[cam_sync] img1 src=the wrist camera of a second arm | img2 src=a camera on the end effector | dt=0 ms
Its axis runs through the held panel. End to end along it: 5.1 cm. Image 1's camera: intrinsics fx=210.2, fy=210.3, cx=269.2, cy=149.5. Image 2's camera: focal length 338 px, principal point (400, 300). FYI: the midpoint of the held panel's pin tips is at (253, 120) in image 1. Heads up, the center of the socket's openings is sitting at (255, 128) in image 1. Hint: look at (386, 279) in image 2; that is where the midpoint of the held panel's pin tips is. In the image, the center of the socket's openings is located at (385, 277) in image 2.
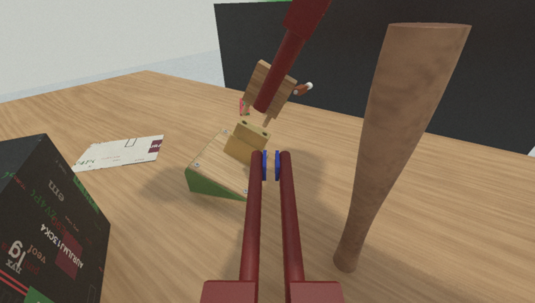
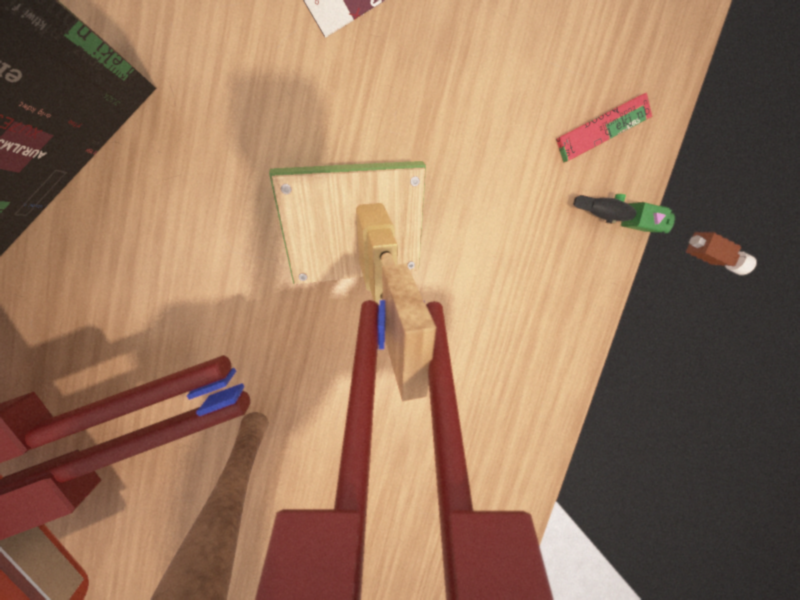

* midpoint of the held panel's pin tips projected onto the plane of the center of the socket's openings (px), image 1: (250, 126)

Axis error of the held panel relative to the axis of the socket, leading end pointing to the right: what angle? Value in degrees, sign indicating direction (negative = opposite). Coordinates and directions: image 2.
0

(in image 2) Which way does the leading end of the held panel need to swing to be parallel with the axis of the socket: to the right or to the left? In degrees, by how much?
0 degrees

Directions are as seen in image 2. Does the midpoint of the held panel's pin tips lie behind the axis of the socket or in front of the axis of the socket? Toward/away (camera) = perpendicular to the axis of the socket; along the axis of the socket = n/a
in front

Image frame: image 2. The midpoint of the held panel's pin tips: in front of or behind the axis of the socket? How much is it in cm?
0.46 cm in front
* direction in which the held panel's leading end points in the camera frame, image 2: [-0.23, -0.61, 0.76]
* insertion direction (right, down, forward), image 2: [-0.23, -0.61, 0.76]
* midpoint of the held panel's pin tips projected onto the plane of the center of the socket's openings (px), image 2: (383, 269)
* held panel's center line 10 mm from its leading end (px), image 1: (257, 112)
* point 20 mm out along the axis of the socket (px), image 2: (395, 304)
